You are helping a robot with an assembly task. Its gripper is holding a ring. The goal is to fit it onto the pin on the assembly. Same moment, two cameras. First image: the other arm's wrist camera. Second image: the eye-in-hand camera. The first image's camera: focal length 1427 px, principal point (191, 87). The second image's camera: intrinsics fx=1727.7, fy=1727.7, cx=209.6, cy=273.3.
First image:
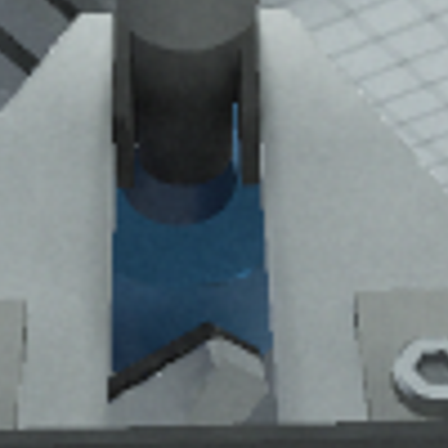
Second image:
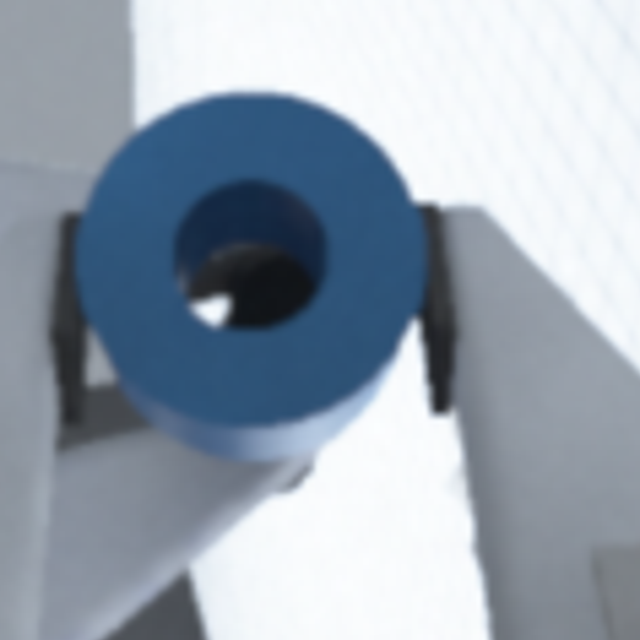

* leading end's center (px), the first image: (178, 177)
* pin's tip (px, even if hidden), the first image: (184, 155)
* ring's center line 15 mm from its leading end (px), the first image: (177, 262)
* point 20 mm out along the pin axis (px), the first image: (182, 267)
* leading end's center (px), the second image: (252, 309)
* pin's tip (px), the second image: (280, 295)
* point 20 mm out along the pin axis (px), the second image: (283, 234)
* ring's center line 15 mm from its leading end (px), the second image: (251, 266)
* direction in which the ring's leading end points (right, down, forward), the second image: [0.03, 0.23, 0.97]
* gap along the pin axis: 0.2 mm
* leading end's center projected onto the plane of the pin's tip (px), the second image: (252, 309)
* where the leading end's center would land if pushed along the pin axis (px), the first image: (178, 176)

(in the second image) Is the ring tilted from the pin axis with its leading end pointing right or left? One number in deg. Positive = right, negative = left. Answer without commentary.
0.0

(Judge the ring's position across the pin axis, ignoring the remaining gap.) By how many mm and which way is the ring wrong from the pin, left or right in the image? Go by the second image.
2.3 mm left

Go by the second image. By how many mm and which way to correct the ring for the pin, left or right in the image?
2.3 mm right

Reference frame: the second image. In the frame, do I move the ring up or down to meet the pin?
up

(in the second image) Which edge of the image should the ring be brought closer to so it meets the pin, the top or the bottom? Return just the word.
top
